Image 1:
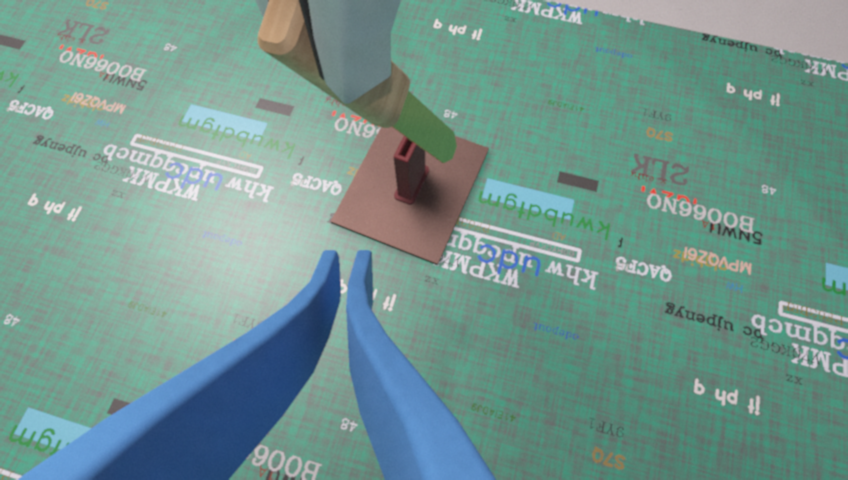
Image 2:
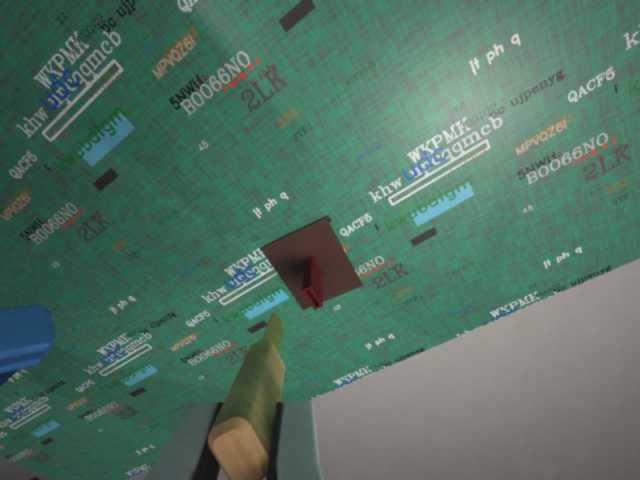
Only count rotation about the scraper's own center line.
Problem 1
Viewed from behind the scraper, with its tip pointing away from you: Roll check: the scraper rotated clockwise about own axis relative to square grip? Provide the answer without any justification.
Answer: no
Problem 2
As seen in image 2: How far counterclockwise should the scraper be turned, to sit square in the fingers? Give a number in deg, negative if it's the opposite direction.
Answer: -28
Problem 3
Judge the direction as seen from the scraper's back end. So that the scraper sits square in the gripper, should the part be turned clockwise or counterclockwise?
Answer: clockwise
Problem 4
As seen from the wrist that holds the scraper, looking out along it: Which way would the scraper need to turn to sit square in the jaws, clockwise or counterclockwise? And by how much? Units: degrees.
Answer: 28 degrees clockwise
